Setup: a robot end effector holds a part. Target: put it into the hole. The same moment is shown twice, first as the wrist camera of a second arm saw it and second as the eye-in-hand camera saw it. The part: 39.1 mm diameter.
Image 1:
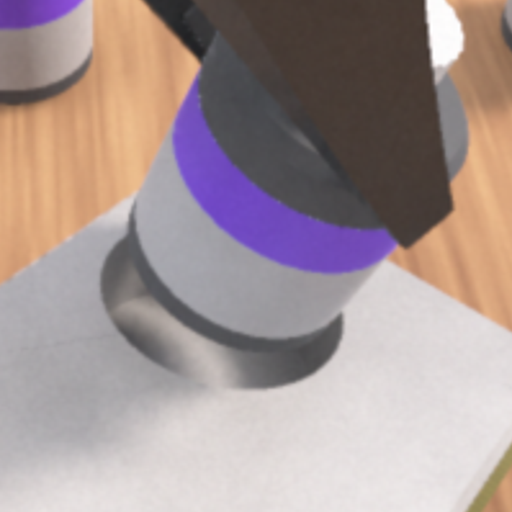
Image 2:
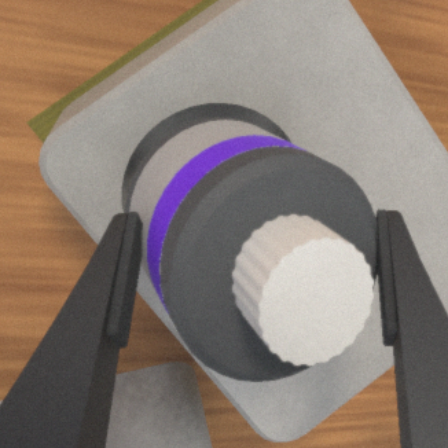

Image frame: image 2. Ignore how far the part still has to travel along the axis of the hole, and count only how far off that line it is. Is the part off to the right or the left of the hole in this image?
The left
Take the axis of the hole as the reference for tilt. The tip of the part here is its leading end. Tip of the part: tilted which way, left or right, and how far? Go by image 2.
14° to the left
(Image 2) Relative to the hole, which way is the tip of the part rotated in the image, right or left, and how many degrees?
Left, 14 degrees
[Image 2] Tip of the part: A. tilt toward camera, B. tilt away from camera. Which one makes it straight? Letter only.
A
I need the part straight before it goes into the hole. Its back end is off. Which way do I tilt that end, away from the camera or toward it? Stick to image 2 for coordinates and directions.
Away from the camera.
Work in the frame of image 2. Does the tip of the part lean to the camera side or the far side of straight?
It leans to the far side, by 3°.
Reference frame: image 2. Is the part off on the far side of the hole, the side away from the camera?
No
